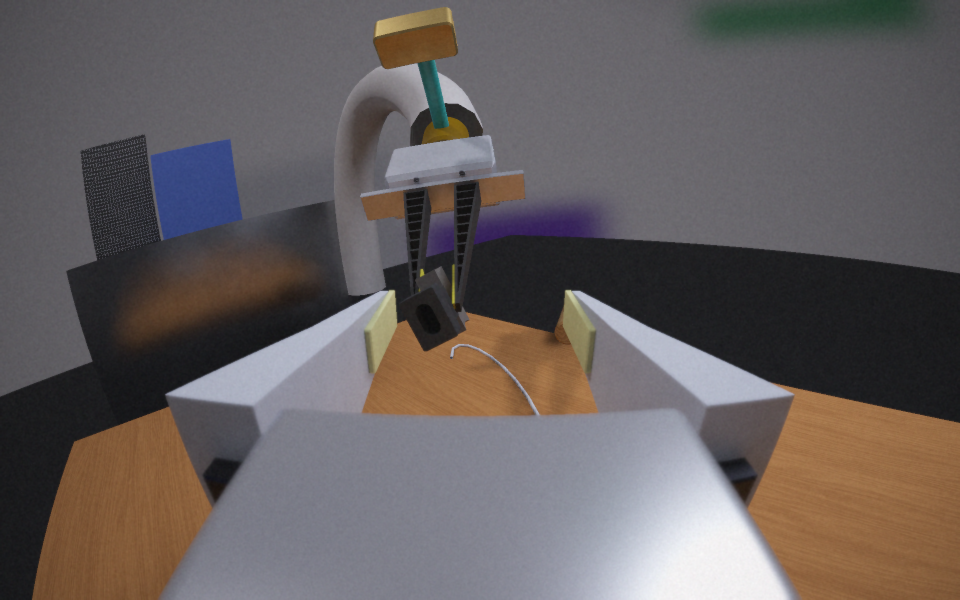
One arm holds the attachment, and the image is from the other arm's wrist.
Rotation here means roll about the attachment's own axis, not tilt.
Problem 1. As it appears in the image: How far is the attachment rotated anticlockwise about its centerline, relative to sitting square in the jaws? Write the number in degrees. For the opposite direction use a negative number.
+20
